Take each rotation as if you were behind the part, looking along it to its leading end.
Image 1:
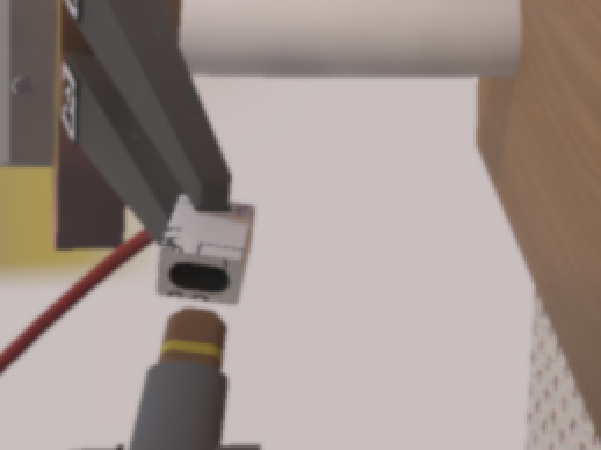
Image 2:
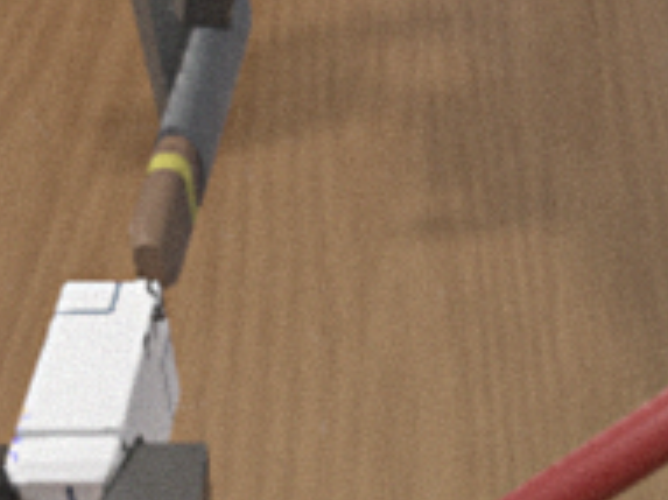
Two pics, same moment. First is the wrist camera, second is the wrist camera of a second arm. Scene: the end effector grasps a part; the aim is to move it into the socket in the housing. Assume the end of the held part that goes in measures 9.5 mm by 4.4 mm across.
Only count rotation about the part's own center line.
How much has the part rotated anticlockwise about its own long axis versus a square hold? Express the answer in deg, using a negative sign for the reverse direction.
-14

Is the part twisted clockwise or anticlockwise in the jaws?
clockwise
